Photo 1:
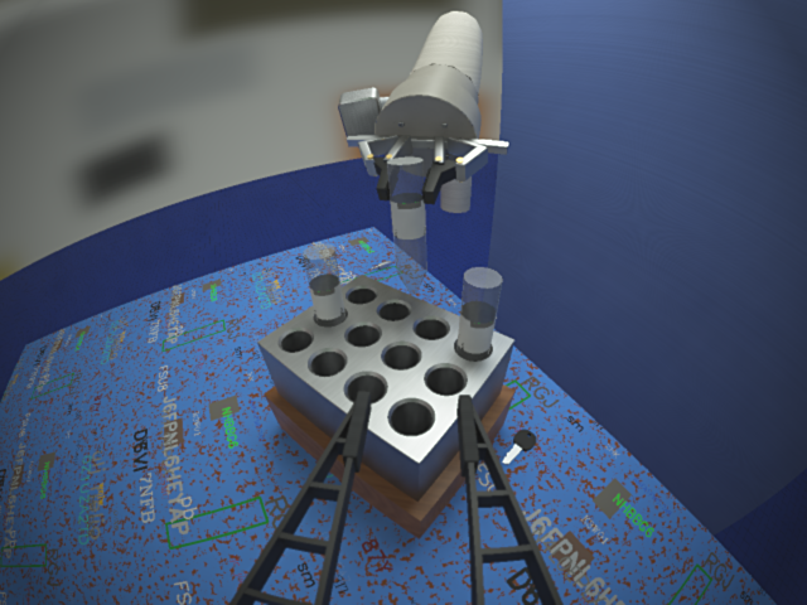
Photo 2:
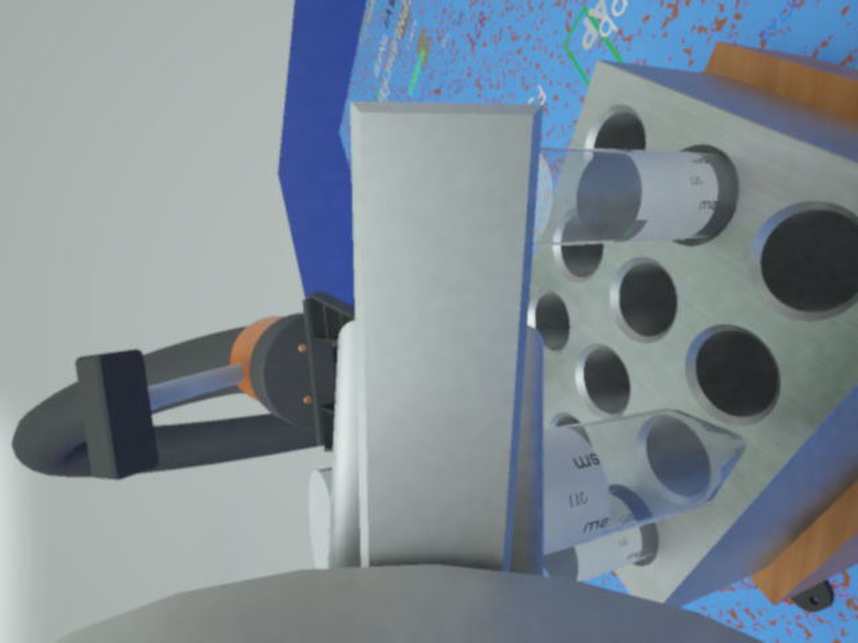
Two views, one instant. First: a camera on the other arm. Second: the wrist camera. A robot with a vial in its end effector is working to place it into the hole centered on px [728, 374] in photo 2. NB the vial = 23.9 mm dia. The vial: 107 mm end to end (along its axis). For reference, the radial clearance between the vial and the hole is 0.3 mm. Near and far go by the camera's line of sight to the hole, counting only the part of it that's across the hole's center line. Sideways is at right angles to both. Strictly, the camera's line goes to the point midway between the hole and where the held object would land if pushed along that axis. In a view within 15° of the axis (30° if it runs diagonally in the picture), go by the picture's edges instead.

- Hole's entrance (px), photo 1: (394, 309)
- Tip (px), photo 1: (413, 292)
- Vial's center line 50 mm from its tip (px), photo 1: (409, 236)
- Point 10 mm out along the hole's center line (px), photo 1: (393, 299)
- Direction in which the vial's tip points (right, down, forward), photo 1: [0.07, 0.81, 0.58]
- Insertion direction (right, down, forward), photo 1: [0.03, 0.81, 0.58]
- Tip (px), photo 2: (734, 443)
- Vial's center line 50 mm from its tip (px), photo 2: (581, 479)
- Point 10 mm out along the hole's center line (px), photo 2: (703, 380)
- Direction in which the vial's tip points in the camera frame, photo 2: [0.91, -0.06, 0.41]
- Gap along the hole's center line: 10.8 mm
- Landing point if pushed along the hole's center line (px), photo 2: (762, 436)
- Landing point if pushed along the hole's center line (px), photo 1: (413, 303)

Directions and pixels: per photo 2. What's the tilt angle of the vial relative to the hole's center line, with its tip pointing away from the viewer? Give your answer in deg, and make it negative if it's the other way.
1

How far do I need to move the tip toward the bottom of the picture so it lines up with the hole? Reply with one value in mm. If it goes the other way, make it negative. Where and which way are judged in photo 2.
-17.6

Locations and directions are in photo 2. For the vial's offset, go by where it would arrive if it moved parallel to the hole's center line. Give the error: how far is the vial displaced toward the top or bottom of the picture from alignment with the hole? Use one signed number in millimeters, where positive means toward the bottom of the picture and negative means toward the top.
+17.6 mm

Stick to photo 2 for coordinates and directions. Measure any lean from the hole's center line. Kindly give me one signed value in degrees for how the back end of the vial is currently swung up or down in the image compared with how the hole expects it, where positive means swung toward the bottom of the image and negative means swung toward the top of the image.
-2°

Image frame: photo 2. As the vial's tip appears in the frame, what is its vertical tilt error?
Tip tilted down

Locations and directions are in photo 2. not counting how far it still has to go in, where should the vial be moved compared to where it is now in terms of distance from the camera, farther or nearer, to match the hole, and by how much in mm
farther, 2.3 mm

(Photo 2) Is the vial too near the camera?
Yes
